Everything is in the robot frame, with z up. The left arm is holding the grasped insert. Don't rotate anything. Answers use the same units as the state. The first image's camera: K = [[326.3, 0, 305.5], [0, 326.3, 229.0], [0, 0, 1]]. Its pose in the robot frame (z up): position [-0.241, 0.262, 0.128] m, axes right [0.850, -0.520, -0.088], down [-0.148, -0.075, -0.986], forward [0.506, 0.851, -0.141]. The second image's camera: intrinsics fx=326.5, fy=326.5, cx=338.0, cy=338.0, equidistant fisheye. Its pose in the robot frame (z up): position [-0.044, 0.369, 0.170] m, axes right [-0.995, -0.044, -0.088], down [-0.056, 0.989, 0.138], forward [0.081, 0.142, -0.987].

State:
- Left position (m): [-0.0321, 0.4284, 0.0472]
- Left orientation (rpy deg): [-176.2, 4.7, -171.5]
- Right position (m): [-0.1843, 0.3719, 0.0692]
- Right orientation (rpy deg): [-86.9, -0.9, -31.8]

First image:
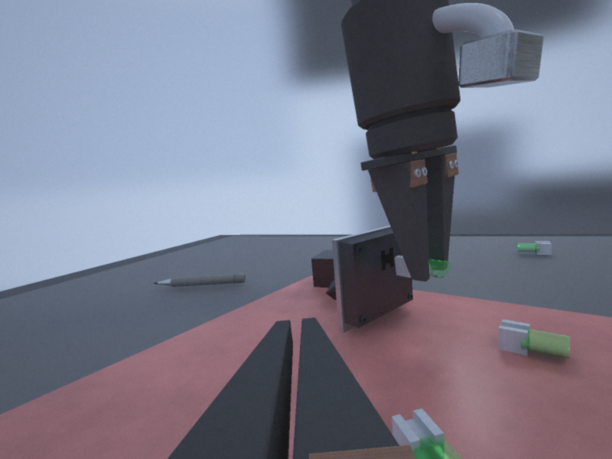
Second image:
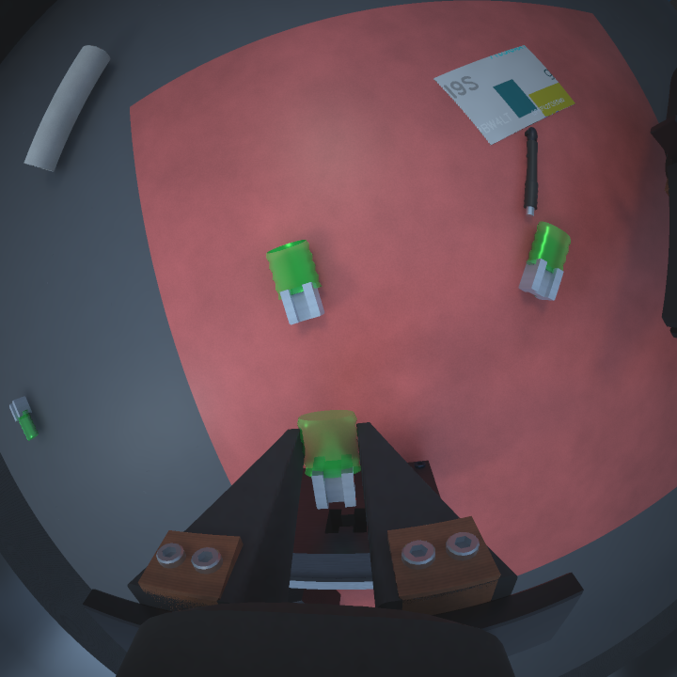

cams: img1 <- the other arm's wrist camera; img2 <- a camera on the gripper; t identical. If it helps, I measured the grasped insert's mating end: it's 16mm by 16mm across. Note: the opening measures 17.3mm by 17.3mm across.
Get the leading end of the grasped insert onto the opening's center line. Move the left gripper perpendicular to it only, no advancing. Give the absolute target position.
[-0.0356, 0.4279, 0.0503]
